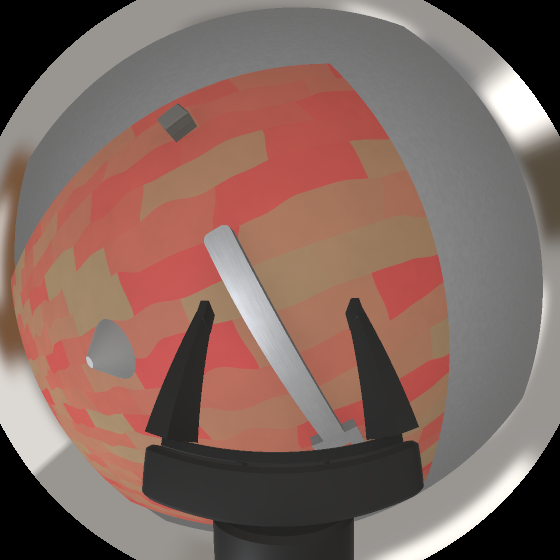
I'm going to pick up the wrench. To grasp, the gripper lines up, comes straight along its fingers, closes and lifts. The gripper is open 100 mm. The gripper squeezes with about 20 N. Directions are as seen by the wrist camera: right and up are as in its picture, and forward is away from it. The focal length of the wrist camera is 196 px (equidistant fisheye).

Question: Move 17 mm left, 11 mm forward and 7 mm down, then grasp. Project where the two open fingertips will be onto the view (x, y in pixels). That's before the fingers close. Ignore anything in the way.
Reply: [197, 313] and [321, 313]

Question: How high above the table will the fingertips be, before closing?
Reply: 11 mm

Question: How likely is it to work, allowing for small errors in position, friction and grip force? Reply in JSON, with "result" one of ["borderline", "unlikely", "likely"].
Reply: {"result": "unlikely"}

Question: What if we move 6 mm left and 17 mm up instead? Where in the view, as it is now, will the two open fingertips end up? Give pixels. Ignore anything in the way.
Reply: [204, 285] and [340, 283]

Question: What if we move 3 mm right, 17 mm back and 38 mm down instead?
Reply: [211, 365] and [355, 362]

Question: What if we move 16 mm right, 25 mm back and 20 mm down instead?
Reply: [225, 346] and [380, 339]

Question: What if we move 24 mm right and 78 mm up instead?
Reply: [245, 203] and [372, 206]

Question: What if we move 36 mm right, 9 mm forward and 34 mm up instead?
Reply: [261, 261] and [383, 261]

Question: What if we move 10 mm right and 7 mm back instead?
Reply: [222, 310] and [363, 306]

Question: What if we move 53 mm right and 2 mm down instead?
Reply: [283, 312] and [404, 306]
